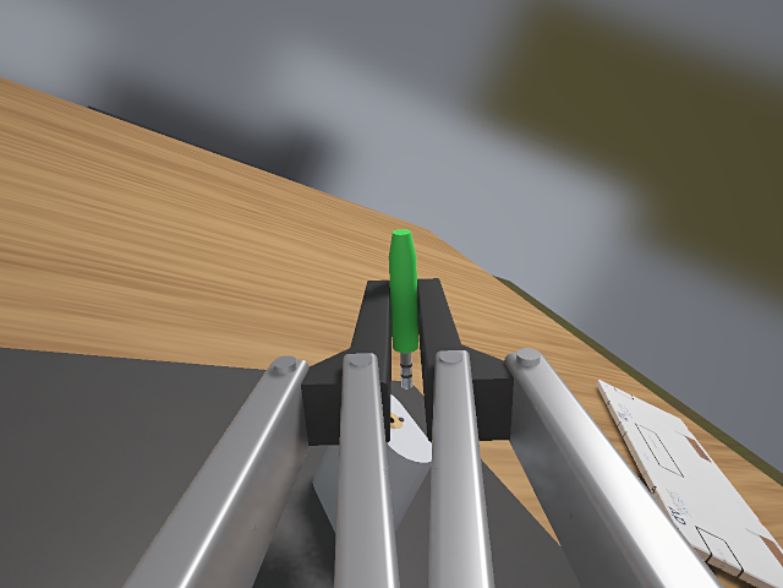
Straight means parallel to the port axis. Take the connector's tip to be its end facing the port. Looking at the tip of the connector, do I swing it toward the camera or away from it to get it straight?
Toward
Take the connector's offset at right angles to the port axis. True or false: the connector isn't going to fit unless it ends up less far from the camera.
True
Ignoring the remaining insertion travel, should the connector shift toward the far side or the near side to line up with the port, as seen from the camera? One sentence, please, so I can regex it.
It should shift toward the near side.
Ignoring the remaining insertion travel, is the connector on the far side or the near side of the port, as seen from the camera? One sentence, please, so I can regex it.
It is on the far side.
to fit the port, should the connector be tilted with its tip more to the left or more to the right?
left
